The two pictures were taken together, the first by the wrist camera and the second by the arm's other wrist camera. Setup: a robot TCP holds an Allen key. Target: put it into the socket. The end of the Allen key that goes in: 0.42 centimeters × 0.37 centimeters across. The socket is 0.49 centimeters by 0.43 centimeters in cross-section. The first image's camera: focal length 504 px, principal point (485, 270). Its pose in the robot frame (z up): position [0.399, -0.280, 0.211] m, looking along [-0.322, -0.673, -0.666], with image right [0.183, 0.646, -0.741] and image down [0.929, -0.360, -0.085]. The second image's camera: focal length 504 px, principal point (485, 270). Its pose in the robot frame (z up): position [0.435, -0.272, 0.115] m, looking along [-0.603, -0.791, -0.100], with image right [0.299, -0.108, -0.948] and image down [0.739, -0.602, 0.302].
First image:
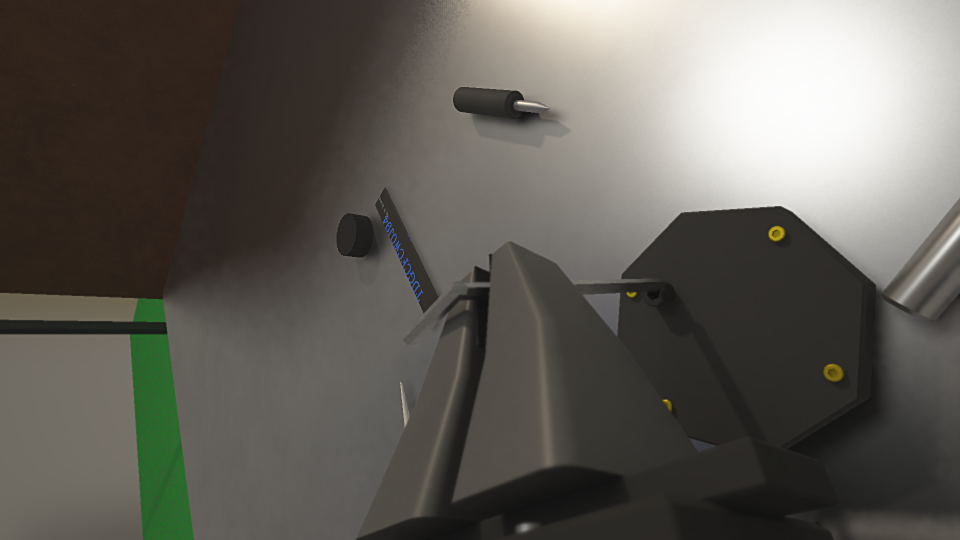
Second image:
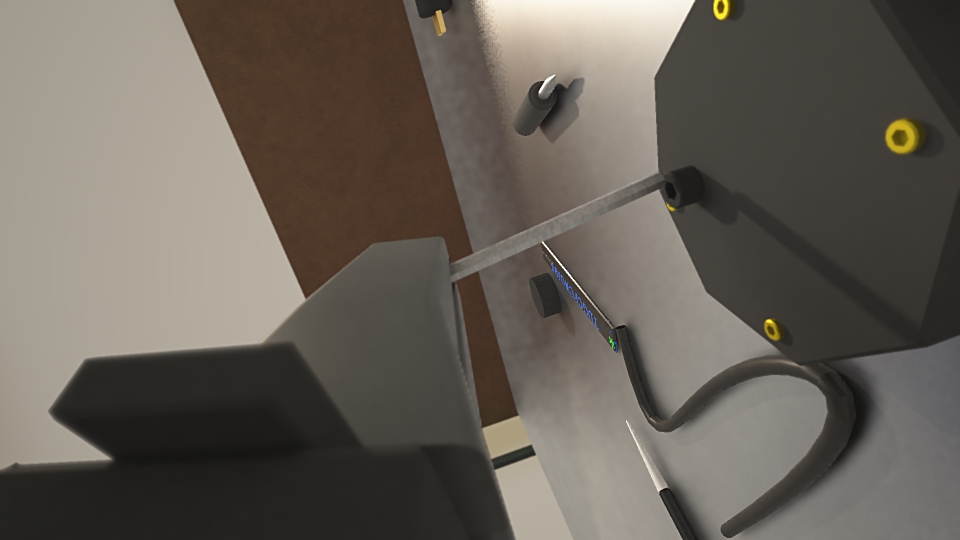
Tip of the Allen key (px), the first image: (657, 284)
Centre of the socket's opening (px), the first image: (653, 293)
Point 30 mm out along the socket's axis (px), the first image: (600, 287)
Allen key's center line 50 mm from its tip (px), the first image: (545, 288)
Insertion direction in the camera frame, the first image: [0.74, 0.08, 0.67]
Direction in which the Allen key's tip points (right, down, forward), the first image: [0.81, -0.01, 0.59]
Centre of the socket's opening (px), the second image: (670, 191)
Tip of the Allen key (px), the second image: (661, 178)
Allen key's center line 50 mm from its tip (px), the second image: (466, 266)
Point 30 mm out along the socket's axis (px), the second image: (552, 228)
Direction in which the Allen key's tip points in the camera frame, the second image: [0.91, -0.41, 0.03]
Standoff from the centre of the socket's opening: 2 mm
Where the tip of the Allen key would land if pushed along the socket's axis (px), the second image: (669, 176)
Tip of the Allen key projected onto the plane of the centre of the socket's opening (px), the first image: (660, 285)
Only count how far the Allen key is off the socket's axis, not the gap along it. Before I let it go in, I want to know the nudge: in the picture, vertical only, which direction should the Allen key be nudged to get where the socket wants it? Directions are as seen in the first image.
Down
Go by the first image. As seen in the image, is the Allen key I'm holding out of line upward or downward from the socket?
upward
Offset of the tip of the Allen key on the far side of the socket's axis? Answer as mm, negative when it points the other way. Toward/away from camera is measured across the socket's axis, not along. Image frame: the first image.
-2
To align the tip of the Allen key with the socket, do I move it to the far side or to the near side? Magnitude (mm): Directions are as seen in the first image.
Far side, 2 mm
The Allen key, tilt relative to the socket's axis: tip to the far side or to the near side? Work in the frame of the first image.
Near side
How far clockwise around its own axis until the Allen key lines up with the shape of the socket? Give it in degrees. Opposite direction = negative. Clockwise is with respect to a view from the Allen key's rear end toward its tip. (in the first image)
9
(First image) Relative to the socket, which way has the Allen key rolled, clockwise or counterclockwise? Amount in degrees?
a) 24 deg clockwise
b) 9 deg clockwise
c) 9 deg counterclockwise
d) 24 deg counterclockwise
c
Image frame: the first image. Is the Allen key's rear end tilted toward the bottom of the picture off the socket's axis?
Yes
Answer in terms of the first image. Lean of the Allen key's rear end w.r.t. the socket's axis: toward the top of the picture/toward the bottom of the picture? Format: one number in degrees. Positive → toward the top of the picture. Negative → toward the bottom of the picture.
-6
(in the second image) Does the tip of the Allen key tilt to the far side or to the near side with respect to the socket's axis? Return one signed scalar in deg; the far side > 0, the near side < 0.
-4
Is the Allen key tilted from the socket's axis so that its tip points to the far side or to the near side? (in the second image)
Near side
